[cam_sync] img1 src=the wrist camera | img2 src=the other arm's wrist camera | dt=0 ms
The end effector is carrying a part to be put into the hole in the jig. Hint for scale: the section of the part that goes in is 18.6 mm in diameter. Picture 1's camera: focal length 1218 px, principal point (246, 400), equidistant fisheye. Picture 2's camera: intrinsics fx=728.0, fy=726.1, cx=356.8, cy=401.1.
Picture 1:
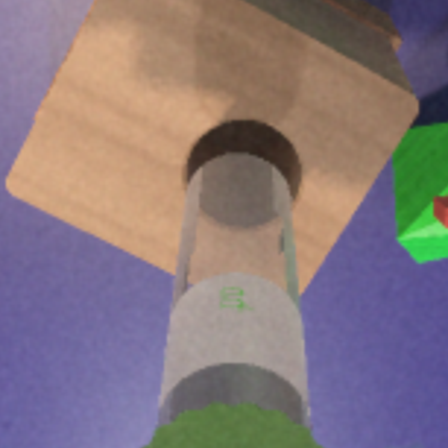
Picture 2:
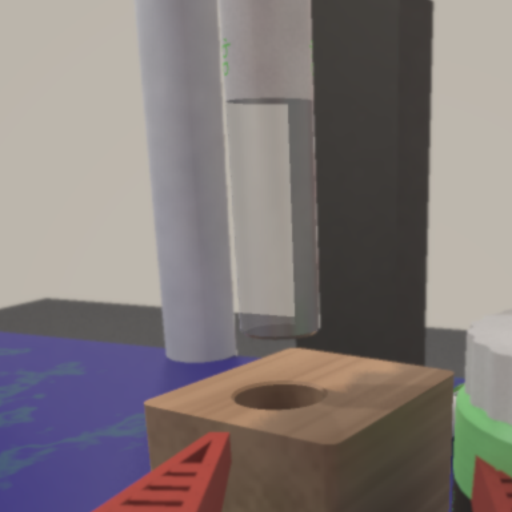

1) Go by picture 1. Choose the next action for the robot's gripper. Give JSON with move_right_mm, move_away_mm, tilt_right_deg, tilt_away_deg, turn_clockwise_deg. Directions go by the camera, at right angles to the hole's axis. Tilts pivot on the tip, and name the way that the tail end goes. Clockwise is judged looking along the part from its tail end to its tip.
{"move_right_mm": 0.9, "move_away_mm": 0.7, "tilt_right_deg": 0, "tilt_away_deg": 0, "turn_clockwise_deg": 0}
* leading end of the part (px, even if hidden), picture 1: (238, 201)
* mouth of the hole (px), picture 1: (243, 175)
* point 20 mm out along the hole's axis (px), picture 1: (243, 214)
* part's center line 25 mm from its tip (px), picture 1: (237, 259)
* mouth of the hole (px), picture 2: (279, 394)
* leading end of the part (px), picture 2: (280, 331)
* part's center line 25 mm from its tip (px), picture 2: (275, 223)
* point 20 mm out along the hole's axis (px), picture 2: (276, 312)
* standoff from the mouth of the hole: 15.2 mm
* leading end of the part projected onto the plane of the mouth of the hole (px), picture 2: (283, 393)
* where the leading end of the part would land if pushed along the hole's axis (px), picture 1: (238, 172)
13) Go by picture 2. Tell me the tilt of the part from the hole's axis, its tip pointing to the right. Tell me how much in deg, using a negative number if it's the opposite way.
0
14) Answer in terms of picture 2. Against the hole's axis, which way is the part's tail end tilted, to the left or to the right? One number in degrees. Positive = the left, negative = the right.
0
